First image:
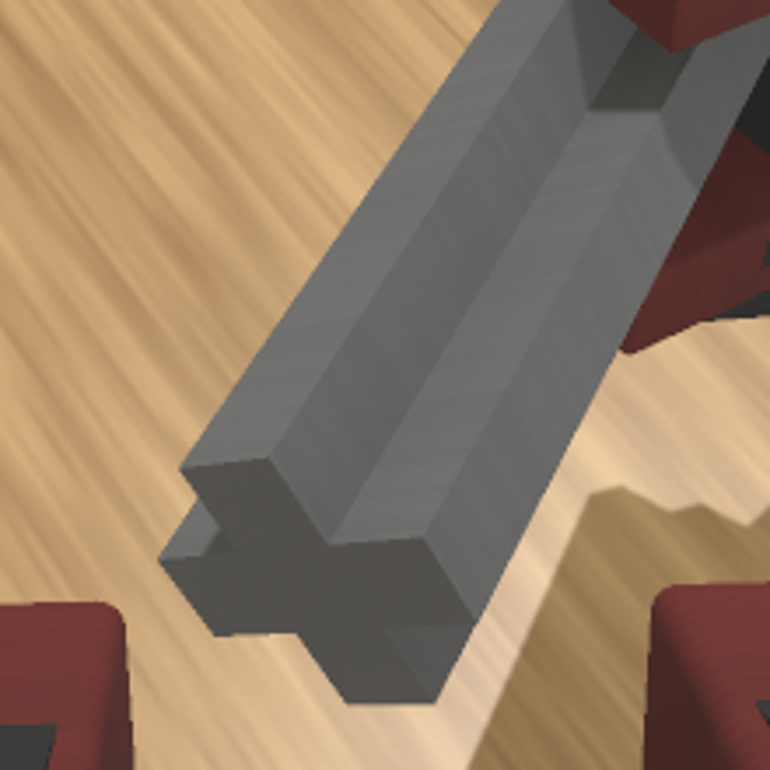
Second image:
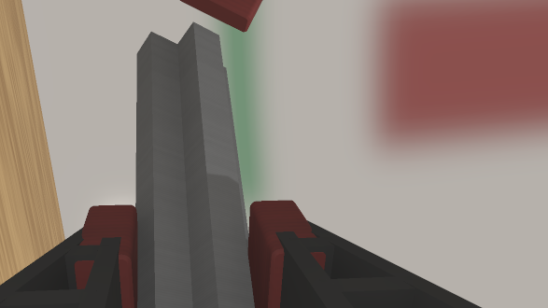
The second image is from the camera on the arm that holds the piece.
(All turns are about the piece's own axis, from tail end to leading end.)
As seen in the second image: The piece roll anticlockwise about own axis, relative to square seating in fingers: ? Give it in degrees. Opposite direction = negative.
-31
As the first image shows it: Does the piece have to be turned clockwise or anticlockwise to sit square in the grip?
clockwise
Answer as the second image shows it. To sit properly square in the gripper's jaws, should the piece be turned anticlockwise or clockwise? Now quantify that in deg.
31° anticlockwise
